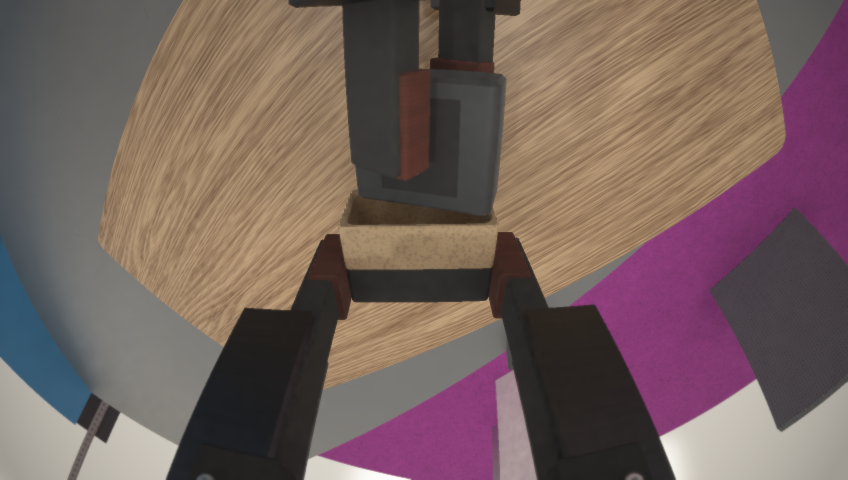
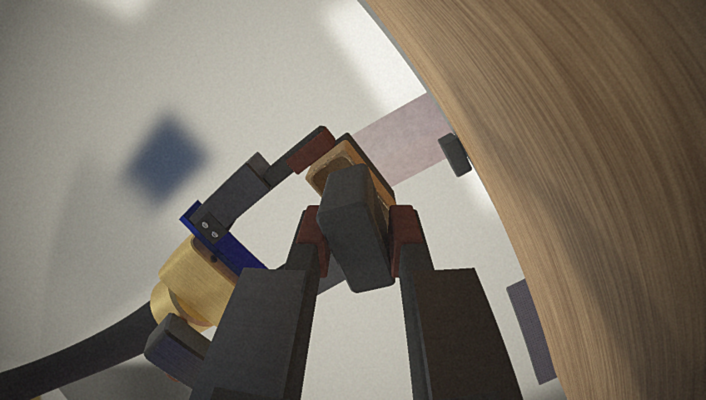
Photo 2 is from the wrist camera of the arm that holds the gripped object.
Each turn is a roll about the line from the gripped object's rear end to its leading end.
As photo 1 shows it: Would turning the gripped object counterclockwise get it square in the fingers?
No
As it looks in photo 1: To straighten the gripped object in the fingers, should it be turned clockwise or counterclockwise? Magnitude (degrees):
Clockwise, 18°
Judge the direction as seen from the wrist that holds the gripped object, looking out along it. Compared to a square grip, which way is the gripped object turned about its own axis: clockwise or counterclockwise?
Counterclockwise
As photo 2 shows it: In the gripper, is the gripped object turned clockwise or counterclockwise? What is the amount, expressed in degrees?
Counterclockwise, 18°
